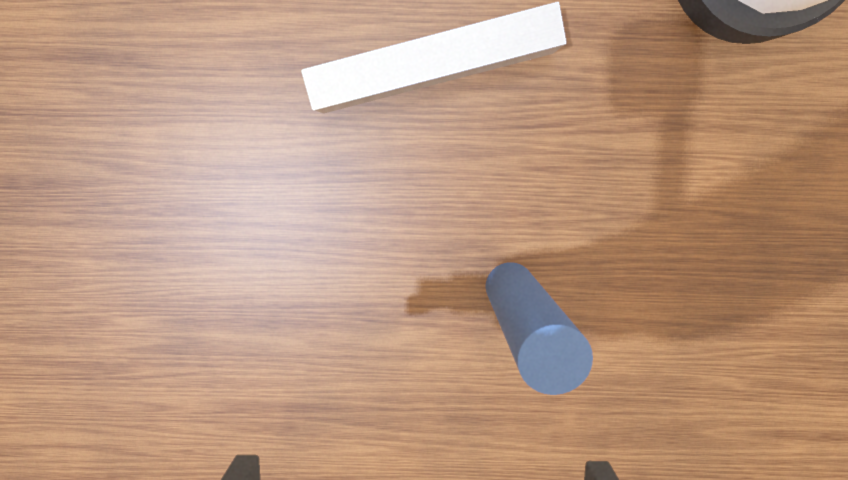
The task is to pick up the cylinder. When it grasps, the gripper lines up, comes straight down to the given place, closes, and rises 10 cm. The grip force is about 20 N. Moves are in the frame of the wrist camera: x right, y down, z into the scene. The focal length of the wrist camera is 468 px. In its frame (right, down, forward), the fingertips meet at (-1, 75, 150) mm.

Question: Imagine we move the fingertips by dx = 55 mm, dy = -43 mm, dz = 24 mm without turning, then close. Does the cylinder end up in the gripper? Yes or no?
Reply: No

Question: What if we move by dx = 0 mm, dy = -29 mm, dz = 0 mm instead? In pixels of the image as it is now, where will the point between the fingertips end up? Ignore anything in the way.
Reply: (421, 380)
